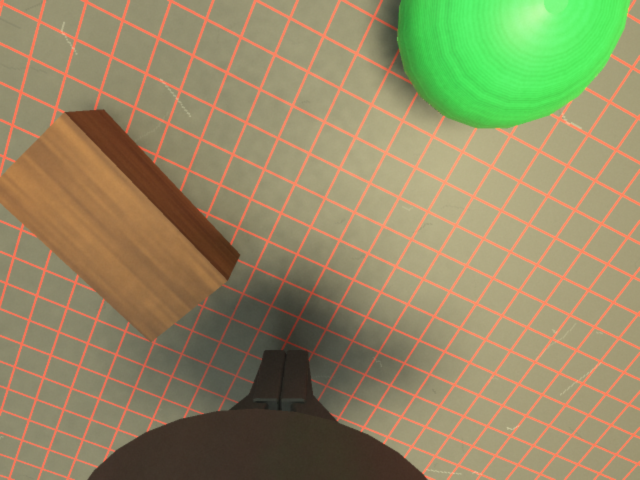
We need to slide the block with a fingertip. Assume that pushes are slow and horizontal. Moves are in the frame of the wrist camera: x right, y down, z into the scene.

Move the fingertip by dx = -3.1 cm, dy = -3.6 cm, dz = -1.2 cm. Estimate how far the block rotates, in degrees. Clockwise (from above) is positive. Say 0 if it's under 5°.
0

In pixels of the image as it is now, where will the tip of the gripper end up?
(181, 268)

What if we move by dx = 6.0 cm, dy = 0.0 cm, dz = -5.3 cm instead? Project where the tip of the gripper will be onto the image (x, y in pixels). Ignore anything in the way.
(552, 451)

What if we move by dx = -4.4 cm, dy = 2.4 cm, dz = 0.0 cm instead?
(154, 446)

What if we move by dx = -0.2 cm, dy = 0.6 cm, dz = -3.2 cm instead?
(270, 435)
